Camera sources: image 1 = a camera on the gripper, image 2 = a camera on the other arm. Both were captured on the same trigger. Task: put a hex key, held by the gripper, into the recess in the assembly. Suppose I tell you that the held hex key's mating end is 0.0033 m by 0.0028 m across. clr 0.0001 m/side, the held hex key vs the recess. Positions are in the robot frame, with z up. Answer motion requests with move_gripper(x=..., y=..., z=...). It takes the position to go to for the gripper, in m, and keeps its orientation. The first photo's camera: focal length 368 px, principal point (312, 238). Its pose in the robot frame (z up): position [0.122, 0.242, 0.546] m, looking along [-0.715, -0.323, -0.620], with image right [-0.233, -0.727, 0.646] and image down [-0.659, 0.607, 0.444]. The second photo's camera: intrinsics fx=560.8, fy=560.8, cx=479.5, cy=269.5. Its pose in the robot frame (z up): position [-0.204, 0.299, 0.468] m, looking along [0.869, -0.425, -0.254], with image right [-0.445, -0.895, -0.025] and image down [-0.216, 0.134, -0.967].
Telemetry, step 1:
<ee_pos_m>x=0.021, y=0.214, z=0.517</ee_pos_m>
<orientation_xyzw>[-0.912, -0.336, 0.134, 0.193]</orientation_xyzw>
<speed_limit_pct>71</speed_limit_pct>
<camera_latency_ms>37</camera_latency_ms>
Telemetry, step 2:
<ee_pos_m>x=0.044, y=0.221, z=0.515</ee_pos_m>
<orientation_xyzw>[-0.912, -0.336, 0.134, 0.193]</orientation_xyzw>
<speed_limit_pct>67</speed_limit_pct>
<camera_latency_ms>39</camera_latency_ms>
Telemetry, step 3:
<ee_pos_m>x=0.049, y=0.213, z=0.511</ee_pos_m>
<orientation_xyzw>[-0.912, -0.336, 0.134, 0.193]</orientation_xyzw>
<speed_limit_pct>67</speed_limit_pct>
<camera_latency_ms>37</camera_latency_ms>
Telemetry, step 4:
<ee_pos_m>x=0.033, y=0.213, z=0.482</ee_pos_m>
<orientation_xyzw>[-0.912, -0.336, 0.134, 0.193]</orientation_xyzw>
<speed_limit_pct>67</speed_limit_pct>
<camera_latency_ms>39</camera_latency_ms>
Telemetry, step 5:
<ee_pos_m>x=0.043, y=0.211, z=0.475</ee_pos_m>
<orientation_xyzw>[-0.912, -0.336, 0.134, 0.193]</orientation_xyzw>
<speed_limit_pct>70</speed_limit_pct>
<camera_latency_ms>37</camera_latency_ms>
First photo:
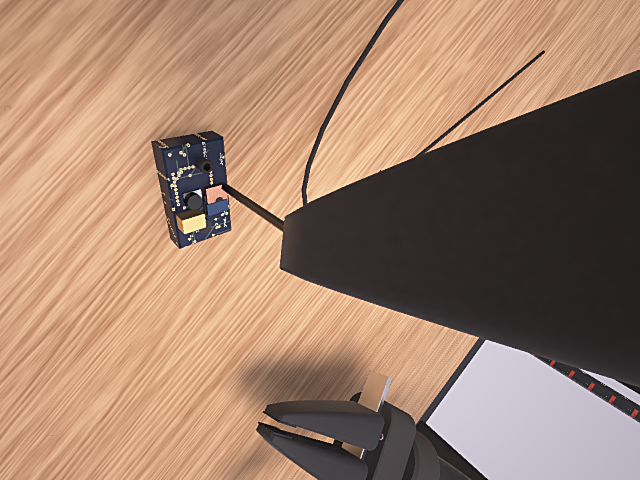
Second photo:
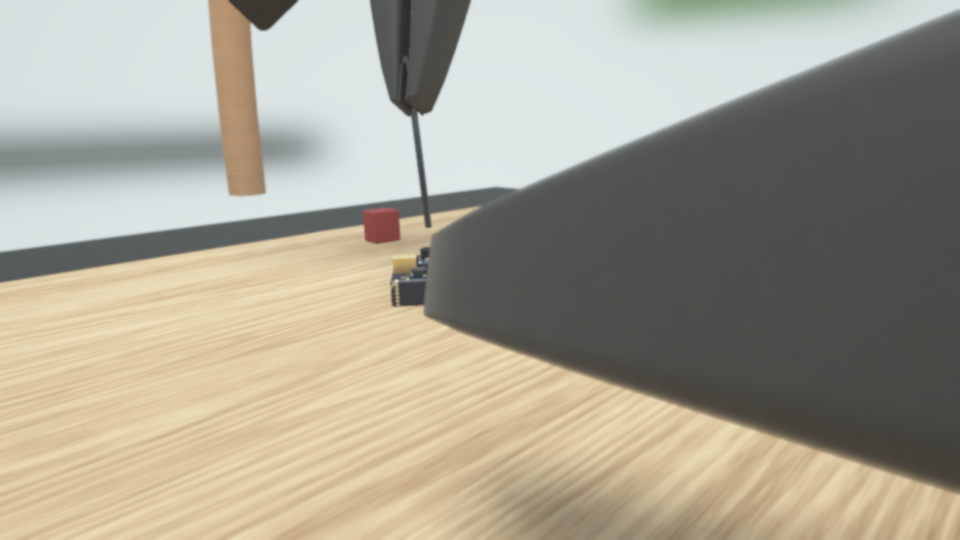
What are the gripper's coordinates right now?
x=0.043, y=0.211, z=0.475
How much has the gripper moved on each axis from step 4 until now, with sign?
x=0.010, y=-0.002, z=-0.007
